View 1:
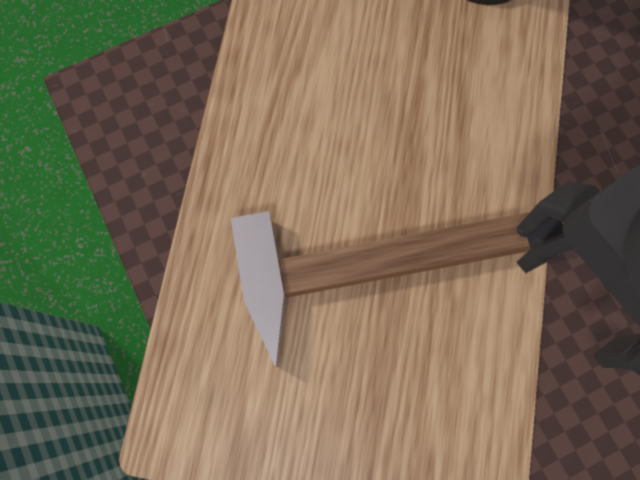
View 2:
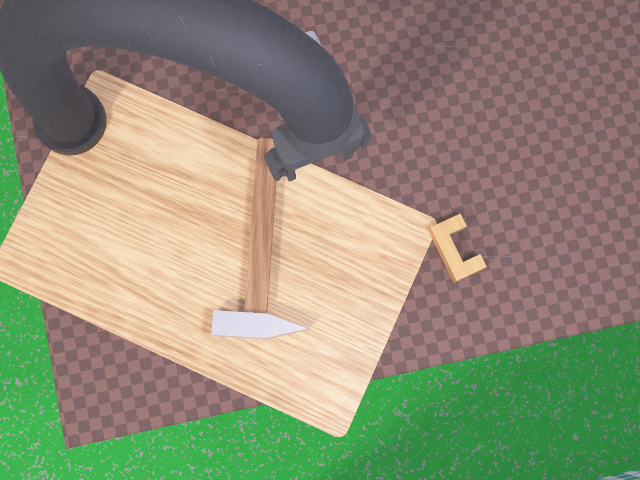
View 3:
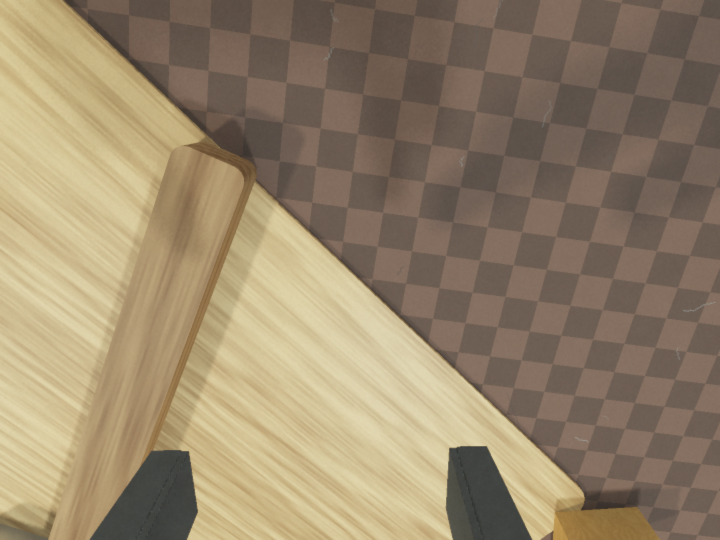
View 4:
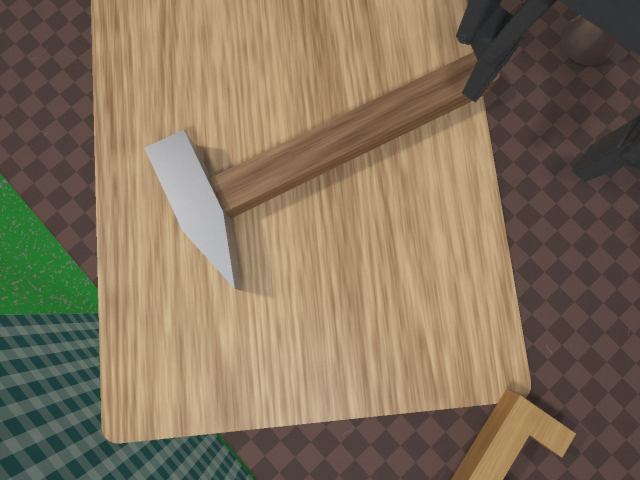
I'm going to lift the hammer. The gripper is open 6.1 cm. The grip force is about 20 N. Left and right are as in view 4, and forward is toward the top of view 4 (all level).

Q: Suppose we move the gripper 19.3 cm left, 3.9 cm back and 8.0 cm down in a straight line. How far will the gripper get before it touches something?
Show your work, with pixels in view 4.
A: Path of the gripper's tip: (532, 124) to (204, 224)
Height above the table: 9.7 cm to 1.7 cm
After 18.0 cm, a finger hits the hammer at (201, 194).
Answer: About 18.0 cm
